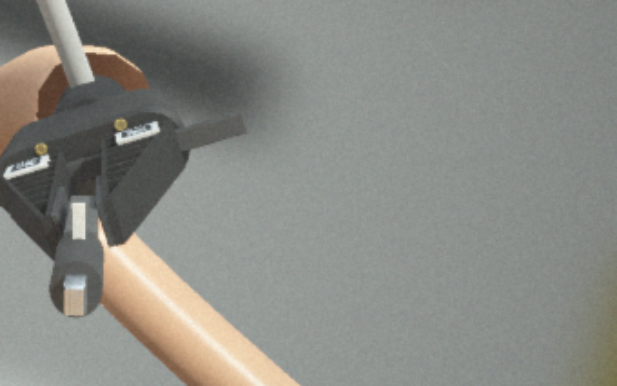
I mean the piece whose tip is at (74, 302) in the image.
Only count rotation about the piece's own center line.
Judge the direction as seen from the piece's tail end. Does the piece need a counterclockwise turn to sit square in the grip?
no
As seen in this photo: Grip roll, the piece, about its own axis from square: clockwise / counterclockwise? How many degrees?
clockwise, 17°
